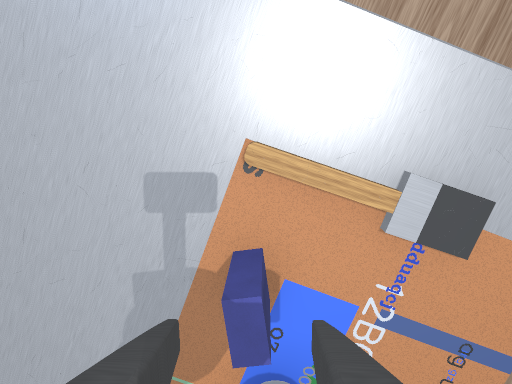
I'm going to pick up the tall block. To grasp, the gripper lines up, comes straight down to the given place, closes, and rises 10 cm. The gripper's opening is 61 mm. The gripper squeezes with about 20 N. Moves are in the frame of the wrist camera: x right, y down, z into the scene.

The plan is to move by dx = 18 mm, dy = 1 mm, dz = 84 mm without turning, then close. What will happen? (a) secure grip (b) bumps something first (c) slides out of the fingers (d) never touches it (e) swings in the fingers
b

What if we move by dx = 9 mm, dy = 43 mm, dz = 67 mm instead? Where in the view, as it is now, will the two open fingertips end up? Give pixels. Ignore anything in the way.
[215, 359] and [309, 360]
